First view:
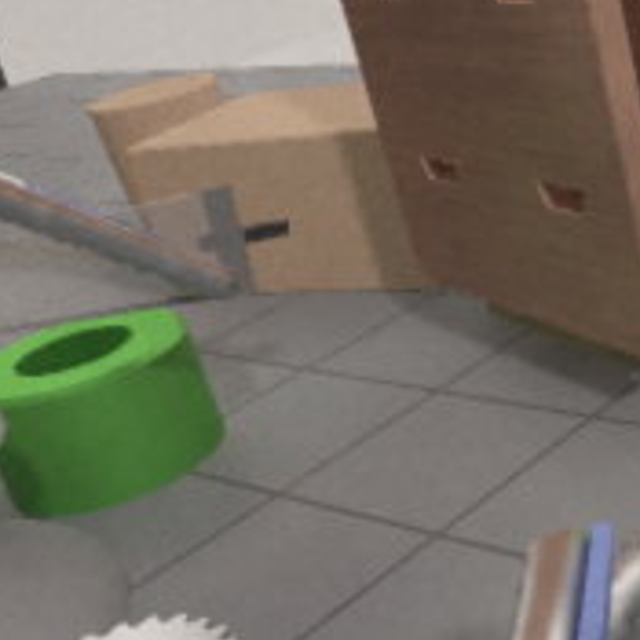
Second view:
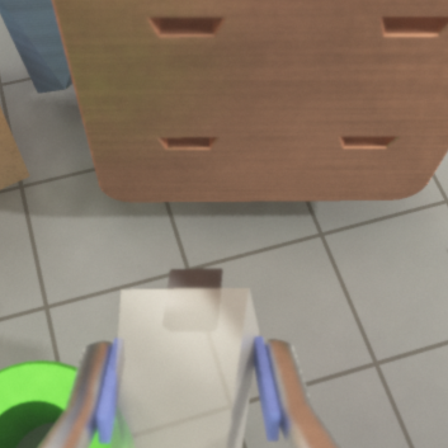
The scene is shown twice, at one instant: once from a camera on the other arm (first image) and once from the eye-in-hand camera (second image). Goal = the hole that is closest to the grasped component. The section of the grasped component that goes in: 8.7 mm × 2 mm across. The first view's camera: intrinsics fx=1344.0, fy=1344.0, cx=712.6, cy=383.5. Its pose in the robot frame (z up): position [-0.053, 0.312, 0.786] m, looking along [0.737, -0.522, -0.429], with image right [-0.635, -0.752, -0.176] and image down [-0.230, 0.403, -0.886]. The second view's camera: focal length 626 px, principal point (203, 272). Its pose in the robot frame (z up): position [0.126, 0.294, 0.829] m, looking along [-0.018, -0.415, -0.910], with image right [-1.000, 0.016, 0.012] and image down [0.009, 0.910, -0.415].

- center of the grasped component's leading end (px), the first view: (281, 227)
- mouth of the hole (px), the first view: (440, 171)
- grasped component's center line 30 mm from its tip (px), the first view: (46, 277)
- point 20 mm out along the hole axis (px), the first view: (318, 217)
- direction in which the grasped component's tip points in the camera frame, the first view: [0.83, -0.27, 0.49]
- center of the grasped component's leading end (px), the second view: (197, 271)
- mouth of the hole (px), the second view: (188, 143)
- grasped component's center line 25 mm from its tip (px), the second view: (180, 421)
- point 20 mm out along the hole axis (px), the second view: (189, 242)
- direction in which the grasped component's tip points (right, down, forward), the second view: [0.09, -0.85, 0.52]
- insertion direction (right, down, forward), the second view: [-0.02, -0.91, 0.42]
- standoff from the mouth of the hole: 25.8 mm
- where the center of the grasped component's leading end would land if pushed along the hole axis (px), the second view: (195, 141)
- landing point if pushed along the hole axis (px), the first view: (443, 167)

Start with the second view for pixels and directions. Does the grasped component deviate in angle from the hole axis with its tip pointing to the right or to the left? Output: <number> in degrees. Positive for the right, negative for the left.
6

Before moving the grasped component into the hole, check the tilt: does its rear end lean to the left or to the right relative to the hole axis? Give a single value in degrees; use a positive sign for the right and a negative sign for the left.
-6

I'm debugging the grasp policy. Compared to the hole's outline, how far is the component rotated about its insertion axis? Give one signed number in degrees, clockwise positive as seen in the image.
-11°

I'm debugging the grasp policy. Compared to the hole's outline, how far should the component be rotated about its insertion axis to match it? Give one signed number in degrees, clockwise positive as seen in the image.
11°

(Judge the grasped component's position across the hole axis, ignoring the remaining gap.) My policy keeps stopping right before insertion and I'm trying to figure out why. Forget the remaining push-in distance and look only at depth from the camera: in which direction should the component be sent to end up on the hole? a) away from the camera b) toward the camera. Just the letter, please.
a

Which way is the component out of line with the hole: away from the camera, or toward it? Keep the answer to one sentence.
It is out of line toward the camera.

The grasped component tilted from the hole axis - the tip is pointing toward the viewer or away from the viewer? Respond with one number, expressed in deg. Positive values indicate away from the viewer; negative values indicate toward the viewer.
7

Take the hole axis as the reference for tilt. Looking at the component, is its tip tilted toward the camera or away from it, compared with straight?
away

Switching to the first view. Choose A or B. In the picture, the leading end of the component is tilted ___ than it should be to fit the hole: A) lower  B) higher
A

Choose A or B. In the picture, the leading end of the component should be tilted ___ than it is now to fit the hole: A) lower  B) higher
B
